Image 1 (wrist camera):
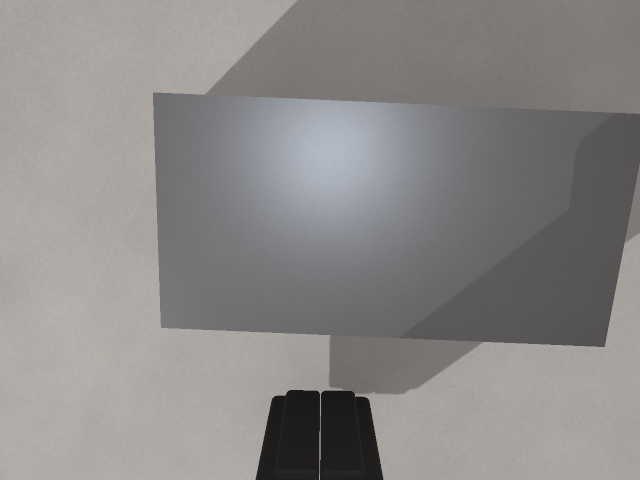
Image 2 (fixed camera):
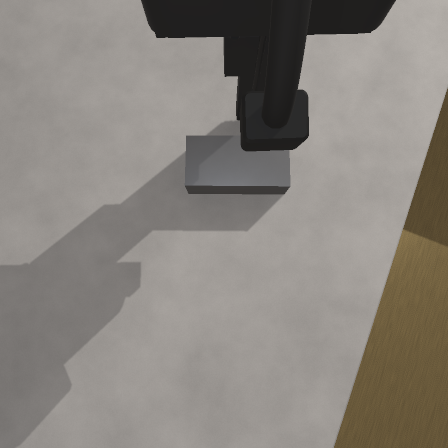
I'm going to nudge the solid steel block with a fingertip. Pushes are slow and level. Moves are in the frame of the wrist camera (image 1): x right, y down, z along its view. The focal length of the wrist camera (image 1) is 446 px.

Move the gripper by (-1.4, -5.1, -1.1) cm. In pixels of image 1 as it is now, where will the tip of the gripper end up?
(255, 215)

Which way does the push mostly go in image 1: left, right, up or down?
up

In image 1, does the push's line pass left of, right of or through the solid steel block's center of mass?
Left of it

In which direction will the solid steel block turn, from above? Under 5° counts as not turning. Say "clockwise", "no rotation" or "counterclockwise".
clockwise
